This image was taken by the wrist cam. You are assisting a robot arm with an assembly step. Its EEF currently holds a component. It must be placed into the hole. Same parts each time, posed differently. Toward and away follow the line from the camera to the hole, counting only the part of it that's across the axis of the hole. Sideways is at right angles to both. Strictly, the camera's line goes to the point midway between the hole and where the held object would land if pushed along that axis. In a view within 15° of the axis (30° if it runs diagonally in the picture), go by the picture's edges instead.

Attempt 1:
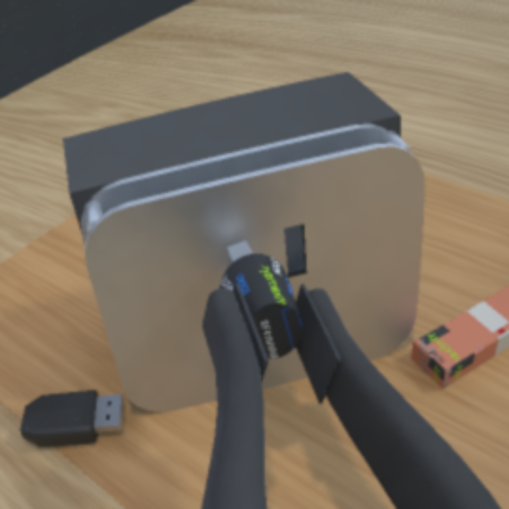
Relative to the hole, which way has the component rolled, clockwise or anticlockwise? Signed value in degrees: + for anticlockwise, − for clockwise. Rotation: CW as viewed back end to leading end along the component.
8

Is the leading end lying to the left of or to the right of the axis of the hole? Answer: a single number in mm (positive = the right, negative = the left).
-16
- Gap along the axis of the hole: 3 mm

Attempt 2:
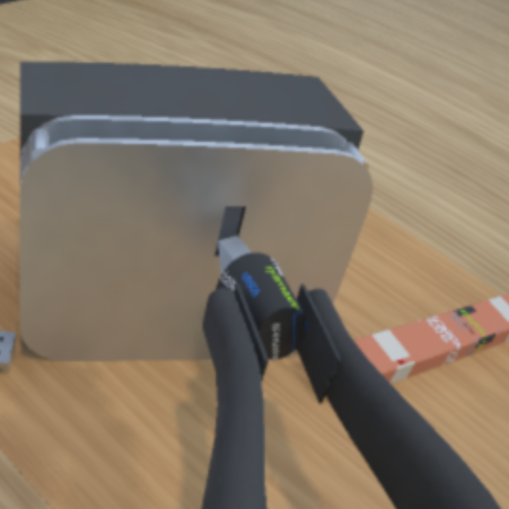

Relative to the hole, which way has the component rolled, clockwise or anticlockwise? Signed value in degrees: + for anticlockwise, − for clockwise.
13

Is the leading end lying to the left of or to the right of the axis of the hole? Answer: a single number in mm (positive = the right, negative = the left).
-3

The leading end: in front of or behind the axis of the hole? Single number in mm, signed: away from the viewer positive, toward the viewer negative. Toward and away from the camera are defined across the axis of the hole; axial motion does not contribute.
3

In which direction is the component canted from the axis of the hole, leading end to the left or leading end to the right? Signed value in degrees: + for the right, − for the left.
-11
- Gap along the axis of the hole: 9 mm

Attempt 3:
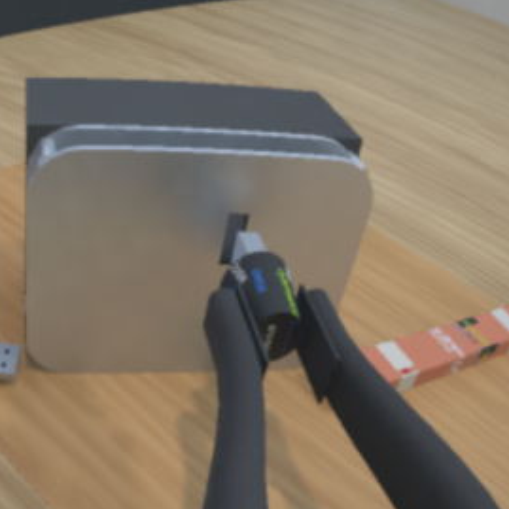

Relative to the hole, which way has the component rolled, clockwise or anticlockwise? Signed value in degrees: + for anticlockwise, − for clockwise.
0

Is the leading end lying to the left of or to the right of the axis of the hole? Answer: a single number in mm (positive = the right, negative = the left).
0

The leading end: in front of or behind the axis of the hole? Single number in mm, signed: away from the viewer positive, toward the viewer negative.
0

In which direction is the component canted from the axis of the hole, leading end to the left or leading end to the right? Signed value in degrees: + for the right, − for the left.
0
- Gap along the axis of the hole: 9 mm

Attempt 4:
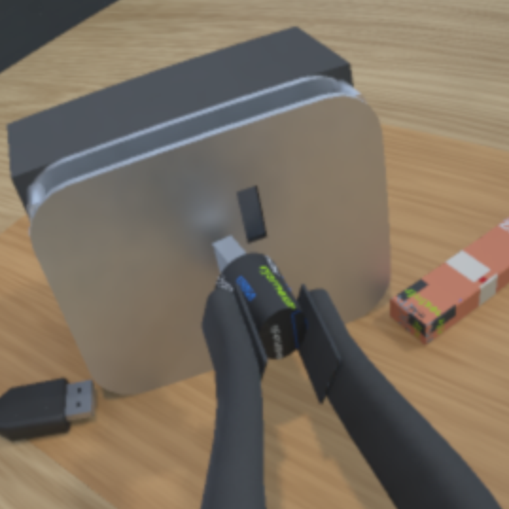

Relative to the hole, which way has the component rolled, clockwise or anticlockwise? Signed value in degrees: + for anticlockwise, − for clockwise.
0

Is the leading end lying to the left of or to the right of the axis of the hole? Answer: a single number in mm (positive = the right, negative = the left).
-13

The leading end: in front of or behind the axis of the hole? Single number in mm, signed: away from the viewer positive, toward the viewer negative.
7

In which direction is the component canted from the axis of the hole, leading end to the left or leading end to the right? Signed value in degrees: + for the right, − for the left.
-8
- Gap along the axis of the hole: 4 mm

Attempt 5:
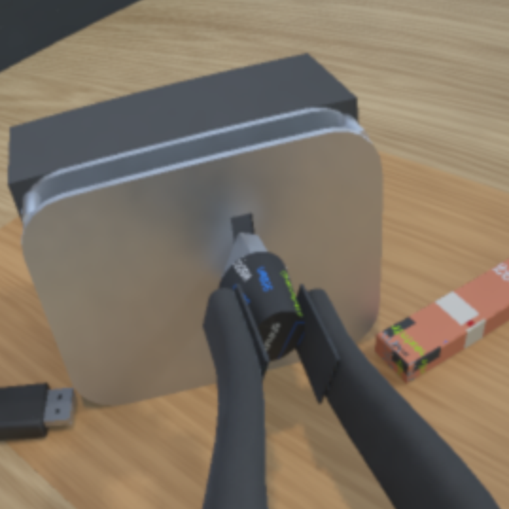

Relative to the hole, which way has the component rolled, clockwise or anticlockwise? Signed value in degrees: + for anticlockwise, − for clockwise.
-26

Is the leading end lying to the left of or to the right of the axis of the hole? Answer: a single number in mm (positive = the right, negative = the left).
-4

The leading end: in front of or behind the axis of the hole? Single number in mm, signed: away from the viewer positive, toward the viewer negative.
4

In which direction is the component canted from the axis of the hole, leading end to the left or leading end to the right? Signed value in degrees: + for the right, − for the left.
-3
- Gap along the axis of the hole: 0 mm

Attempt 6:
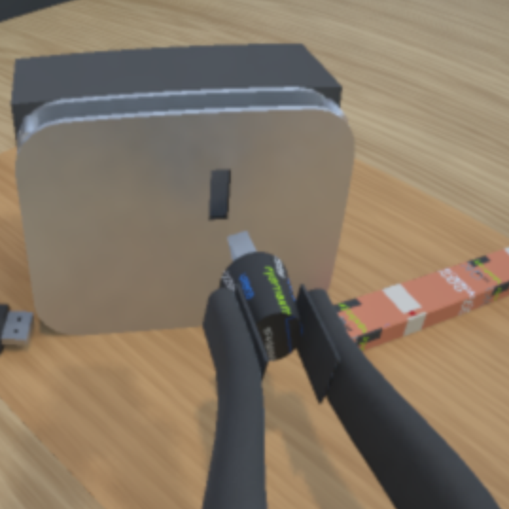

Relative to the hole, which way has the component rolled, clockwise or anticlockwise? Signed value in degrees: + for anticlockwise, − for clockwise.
14

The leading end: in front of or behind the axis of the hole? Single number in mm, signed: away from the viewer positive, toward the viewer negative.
7

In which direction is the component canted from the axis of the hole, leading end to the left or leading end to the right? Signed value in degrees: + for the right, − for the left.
-2
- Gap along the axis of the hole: 22 mm

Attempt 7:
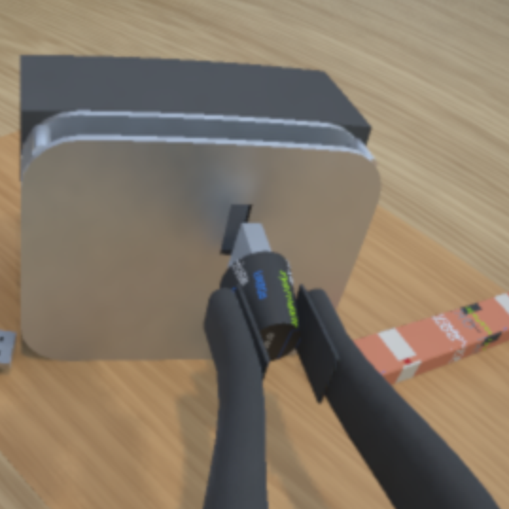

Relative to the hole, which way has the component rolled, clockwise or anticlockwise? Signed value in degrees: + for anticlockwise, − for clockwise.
0

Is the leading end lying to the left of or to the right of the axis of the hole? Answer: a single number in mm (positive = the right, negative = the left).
1

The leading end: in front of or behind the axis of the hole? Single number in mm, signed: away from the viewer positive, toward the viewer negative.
2

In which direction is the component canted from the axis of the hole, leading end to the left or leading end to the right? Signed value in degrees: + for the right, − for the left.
3
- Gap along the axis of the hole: 5 mm

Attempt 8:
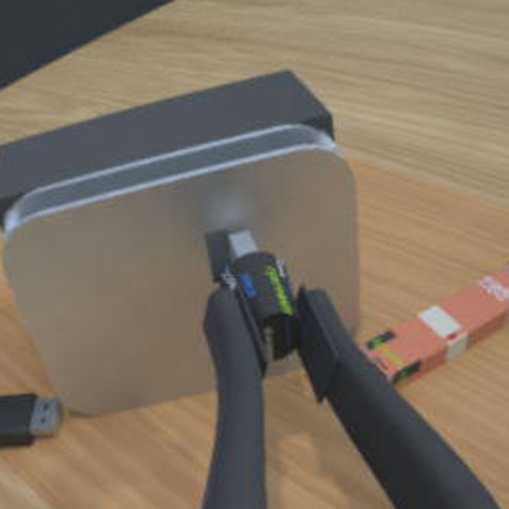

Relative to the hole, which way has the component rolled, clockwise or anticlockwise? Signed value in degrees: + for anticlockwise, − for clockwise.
-1

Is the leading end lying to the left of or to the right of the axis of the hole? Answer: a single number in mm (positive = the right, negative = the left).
6

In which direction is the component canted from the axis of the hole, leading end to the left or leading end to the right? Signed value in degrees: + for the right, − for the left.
-1
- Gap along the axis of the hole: 3 mm
